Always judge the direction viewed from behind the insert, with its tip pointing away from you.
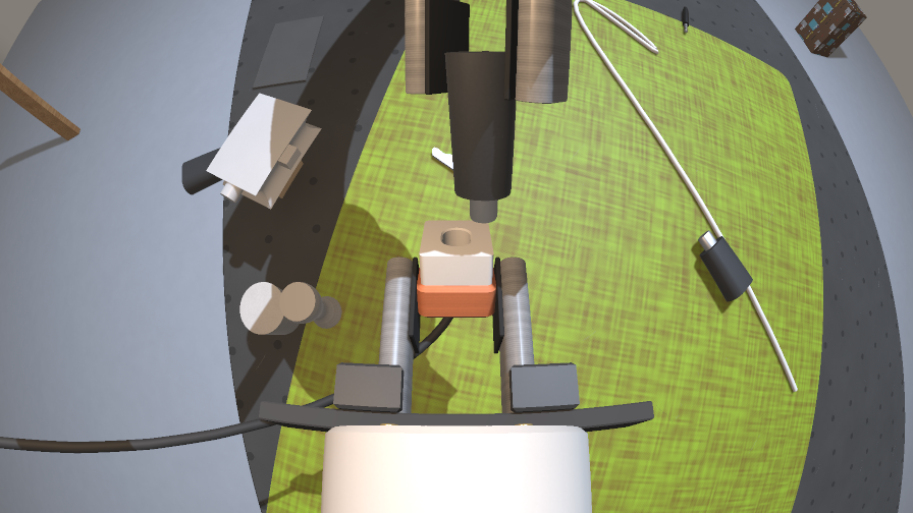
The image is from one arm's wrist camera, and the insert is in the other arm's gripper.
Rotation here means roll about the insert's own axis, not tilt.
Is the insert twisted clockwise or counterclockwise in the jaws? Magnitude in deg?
25° counterclockwise
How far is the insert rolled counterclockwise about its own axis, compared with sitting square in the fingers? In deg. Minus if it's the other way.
25
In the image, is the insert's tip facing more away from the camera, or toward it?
Away
